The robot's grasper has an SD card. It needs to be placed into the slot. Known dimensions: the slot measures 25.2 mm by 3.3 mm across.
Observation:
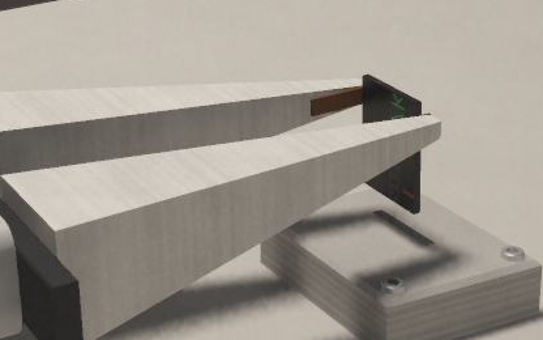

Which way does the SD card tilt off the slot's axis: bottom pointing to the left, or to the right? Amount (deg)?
1 degree right

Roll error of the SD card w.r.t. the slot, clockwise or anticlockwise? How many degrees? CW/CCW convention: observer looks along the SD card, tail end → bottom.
0 degrees

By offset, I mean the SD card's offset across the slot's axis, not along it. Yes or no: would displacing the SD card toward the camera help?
No

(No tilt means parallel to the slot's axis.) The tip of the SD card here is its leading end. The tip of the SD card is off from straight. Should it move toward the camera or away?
toward
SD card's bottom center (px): (390, 197)
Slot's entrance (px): (403, 227)
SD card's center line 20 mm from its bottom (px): (390, 129)
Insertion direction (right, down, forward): [0.01, 0.95, 0.32]
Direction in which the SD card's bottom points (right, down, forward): [0.04, 0.93, 0.36]
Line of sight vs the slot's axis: 65 degrees
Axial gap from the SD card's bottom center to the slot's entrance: 9.7 mm
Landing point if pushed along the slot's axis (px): (389, 229)
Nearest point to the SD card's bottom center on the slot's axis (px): (404, 194)
